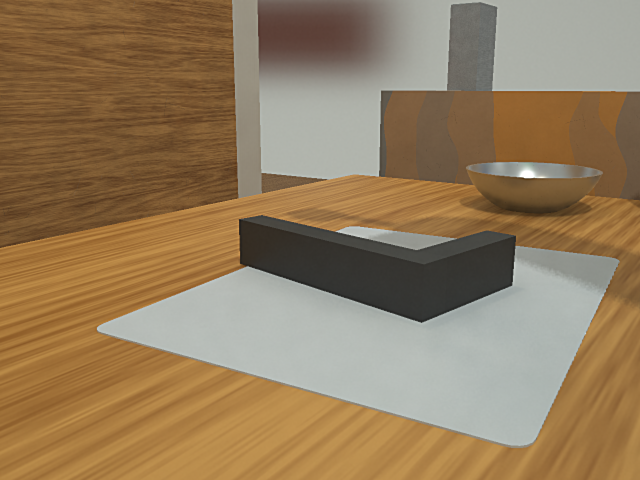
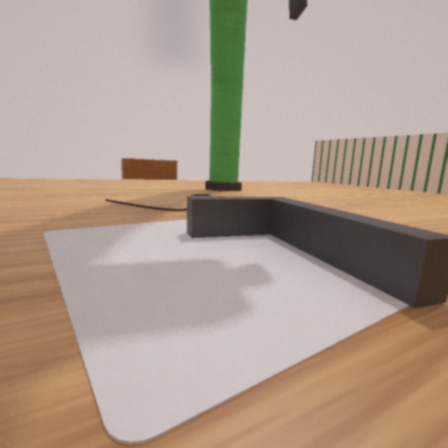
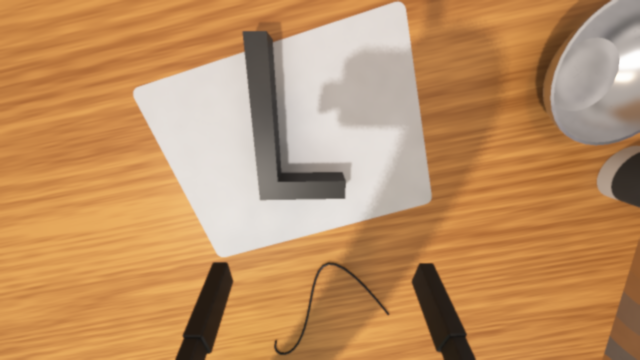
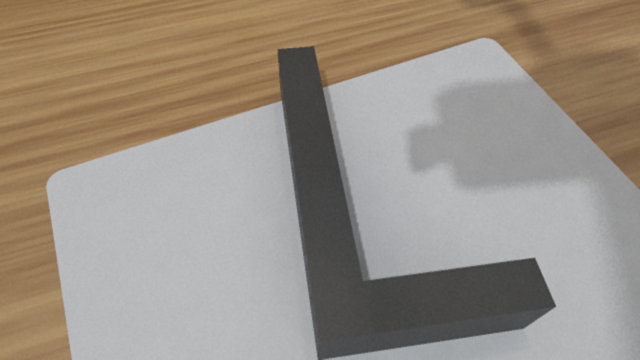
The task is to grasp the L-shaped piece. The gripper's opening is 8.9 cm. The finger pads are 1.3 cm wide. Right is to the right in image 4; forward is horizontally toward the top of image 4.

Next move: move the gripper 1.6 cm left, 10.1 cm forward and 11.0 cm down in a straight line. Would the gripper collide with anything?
No.
